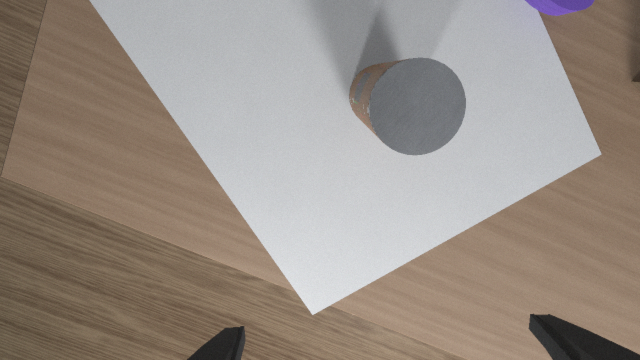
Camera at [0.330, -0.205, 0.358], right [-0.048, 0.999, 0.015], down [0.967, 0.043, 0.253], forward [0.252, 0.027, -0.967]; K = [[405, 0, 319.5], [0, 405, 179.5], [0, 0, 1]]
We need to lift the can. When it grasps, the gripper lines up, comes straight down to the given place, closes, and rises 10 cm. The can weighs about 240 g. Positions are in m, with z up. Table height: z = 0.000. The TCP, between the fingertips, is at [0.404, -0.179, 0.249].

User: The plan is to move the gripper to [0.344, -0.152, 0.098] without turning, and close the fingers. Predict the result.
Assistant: It's held firmly, and lifts cleanly.

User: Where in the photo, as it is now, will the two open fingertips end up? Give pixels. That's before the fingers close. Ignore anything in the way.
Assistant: [326, 104] and [465, 99]

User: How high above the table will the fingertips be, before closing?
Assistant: 0.098 m
